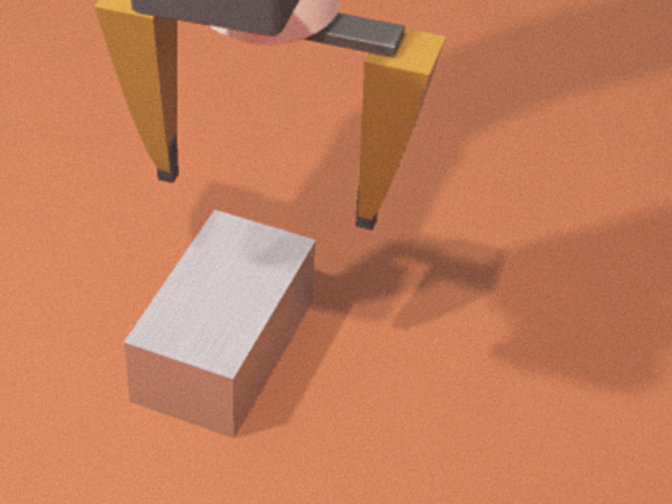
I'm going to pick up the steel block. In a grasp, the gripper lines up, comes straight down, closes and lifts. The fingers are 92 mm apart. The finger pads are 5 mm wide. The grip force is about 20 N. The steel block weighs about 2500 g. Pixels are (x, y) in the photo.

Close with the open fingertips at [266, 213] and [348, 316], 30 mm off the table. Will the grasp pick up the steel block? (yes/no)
no
